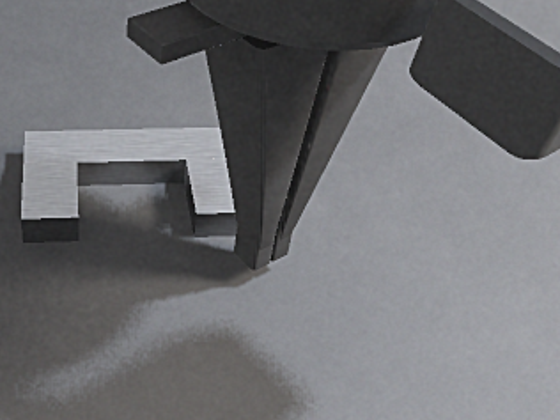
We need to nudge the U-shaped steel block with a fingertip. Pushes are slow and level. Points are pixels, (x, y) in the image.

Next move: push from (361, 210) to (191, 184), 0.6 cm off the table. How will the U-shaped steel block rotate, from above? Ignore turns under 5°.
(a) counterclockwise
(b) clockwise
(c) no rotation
c
